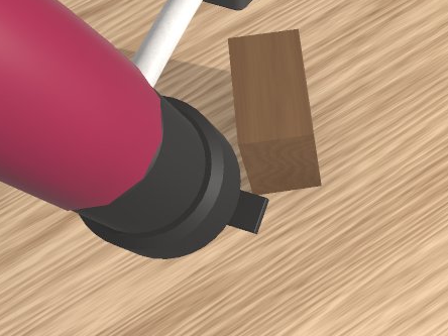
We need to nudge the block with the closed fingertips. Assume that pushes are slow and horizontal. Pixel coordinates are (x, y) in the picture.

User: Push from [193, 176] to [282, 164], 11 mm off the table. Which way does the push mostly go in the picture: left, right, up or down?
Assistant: right

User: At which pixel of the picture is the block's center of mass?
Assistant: [275, 113]

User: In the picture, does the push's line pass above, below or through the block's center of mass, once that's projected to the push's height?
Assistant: Below it

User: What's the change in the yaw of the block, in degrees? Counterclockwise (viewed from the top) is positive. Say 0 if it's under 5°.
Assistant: 29
